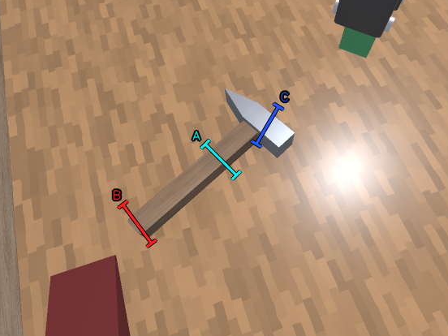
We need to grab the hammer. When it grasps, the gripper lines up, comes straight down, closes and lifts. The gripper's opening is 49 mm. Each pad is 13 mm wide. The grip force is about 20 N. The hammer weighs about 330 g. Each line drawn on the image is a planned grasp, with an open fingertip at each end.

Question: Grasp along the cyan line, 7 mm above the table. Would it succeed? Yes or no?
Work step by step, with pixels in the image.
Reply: Open fingertips: (205, 144) and (236, 175)
Way in: clear.
The fingers overlap it by 11 mm from their tips.
Width at the pads: 20 mm
Once gripped, the pads press on it head-on.
Weight: about 330 g
Center of mass: (254, 129), 48 mm horizontally from the middle of where it's gripped
The pads can hold that.
Answer: Yes
